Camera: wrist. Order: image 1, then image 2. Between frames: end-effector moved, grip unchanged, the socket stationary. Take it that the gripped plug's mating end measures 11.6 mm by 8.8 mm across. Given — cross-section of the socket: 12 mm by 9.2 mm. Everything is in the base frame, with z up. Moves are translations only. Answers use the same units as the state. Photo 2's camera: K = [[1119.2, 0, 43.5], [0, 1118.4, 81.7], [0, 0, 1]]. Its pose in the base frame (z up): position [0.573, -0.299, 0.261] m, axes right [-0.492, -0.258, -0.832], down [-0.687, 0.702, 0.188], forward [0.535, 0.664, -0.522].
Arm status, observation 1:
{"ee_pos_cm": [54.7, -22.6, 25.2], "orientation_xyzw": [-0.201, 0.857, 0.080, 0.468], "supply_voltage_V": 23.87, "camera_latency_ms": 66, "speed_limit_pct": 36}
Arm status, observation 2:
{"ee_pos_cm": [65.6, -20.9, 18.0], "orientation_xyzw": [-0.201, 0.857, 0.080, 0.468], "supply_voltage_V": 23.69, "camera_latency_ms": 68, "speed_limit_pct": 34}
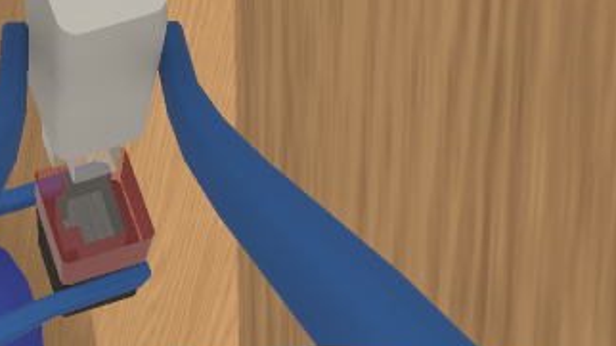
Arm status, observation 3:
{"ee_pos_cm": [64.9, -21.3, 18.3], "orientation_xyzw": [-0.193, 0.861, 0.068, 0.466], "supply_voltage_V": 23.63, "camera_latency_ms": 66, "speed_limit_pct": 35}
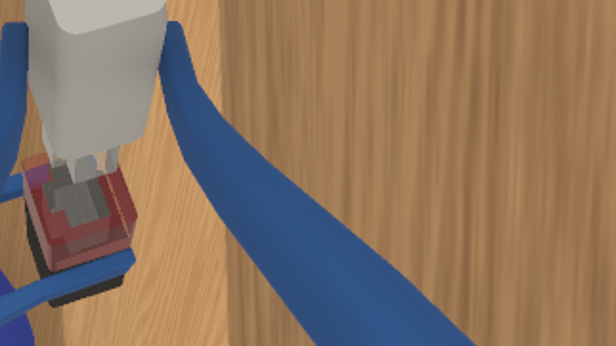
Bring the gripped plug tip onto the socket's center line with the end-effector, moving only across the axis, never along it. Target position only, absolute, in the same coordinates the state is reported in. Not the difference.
[64.9, -21.3, 18.3]
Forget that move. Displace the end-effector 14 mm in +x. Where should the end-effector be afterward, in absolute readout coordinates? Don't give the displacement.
[66.3, -21.3, 18.3]
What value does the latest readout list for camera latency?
66 ms
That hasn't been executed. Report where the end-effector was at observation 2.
[65.6, -20.9, 18.0]
